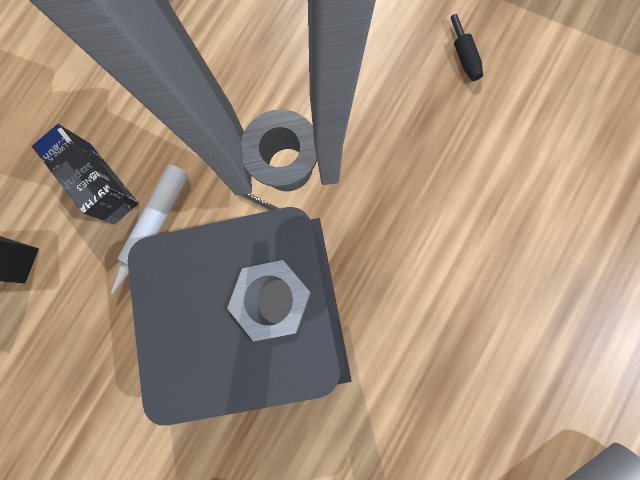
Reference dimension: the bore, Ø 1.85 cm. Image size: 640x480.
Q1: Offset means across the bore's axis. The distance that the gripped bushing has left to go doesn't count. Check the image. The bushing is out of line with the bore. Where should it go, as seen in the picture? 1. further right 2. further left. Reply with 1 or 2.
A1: 2

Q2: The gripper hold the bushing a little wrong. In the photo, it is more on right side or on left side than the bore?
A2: Right side

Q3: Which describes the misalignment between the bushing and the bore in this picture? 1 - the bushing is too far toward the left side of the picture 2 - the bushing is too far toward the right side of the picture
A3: 2

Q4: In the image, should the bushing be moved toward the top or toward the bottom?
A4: Bottom

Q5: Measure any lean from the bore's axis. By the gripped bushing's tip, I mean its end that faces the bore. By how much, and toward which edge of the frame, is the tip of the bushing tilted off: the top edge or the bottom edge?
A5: 2.0° toward the top edge

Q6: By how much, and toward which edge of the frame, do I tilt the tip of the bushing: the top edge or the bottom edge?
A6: 2.0° toward the bottom edge

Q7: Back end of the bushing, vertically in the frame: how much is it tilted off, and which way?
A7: 2.0°, down

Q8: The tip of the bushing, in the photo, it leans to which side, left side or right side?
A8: left
